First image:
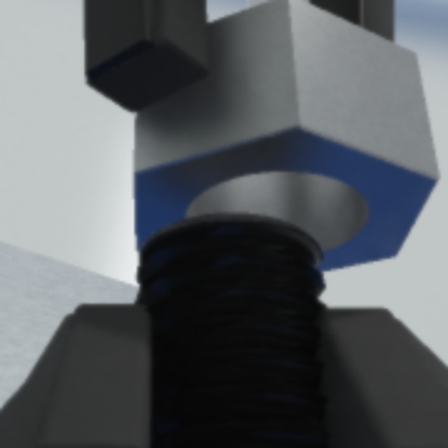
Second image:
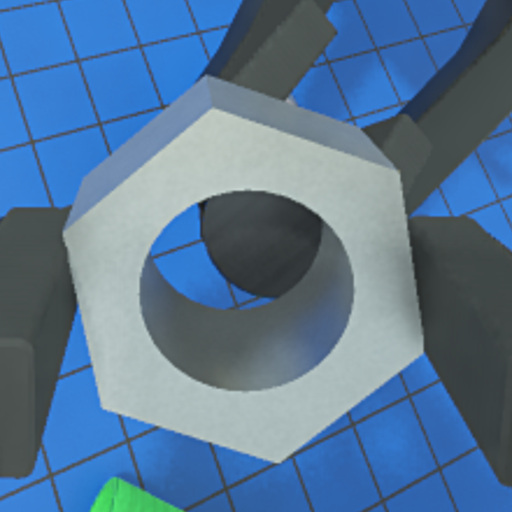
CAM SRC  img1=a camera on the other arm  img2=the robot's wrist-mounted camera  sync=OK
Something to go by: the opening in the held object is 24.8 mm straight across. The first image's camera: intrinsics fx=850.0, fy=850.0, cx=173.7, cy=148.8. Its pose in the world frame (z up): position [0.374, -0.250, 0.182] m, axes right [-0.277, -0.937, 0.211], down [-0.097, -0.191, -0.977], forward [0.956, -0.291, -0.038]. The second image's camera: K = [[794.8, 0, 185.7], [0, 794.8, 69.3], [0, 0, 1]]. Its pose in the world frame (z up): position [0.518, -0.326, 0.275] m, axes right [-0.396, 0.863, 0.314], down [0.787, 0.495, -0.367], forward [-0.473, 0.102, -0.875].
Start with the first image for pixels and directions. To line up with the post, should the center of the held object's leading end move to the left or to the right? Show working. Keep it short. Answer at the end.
Leading end at (276, 219), post at (228, 253)
Gap along the axis ≈ 6.8 mm
Pushed straight on, it lands at (279, 265)
Its miss has a component of 50.2 px to the right
Scale that way ≈ 7.76 px/mm
Offset = 50.2 / 7.76 = 6.5 mm
So: left
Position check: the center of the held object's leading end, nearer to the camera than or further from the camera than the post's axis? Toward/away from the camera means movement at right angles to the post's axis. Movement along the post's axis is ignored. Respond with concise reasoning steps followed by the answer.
The first image: leading end at (276, 219), post at (228, 253)
The second image: leading end at (234, 227), post at (279, 228)
Let g be the gap along the axis, d the offset away from the first image's camera, and s the offset to the right in the first image
s ≈ 6.5 mm
In the first image it looks 4.3 mm out along the axis: 0.9 g - 0.43 d + 0.01 s = 4.3
In the second image it looks -5.9 mm across the axis (right is positive): -0.97 d - 0.23 s = -5.9
Solving: g = 6.9 mm, d = 4.5 mm
So: further
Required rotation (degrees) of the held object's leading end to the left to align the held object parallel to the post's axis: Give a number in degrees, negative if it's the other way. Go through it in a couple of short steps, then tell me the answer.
Leading end at (276, 219)
20 mm back along its center line: (268, 100)
If it were straight, that would be at (268, 99)
The difference has a component of 0.2 px to the right
At about 6.79 px/mm, that's 0.2 / 6.79 = 0.0 mm
Its back end leans asin(0.0 / 20) = 0° that way
So: 0
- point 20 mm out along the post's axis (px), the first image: (224, 123)
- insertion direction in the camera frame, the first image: [-0.01, 0.84, -0.54]
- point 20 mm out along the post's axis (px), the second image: (301, 287)
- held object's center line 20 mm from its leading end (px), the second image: (246, 291)
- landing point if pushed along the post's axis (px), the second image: (230, 210)
